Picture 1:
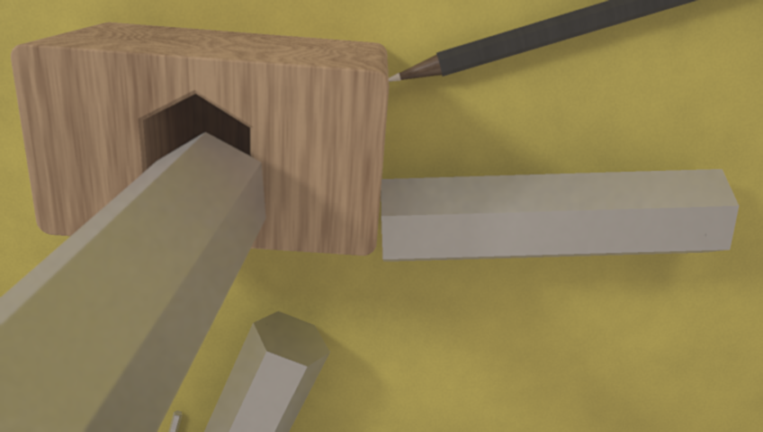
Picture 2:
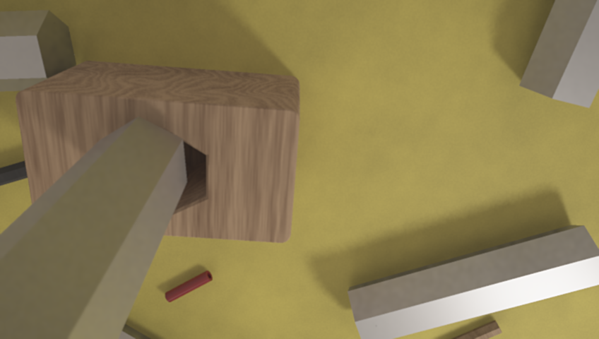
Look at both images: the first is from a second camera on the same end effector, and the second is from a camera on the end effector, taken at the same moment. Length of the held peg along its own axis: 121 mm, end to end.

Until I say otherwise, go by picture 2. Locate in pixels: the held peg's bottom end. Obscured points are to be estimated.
[144, 161]
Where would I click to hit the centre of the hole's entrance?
[166, 174]
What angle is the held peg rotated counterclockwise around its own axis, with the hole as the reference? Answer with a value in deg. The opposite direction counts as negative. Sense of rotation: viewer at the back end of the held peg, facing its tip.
4
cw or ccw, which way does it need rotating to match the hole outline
cw
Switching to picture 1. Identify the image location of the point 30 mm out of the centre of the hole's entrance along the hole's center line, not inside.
[162, 192]
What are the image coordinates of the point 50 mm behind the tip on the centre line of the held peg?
[141, 280]
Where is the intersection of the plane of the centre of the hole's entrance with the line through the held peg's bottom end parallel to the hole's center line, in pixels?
[218, 181]
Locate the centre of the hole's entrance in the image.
[197, 154]
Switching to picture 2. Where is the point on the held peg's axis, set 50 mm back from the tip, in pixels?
[94, 231]
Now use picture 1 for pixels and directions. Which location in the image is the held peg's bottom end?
[212, 190]
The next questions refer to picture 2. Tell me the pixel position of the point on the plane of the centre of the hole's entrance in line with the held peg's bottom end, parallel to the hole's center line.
[150, 154]
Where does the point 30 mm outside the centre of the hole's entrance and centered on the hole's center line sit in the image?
[142, 212]
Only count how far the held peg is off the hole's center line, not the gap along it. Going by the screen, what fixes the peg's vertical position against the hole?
Bring it lower
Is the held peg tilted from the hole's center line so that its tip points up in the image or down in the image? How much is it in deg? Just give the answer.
Down, 1°
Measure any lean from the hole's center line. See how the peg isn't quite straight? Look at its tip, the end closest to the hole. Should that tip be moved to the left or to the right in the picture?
Right
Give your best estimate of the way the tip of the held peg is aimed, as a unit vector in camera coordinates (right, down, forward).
[-0.04, -0.38, 0.92]
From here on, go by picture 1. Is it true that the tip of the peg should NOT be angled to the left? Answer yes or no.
no
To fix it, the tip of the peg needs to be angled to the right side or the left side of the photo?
It needs to be angled to the left side.
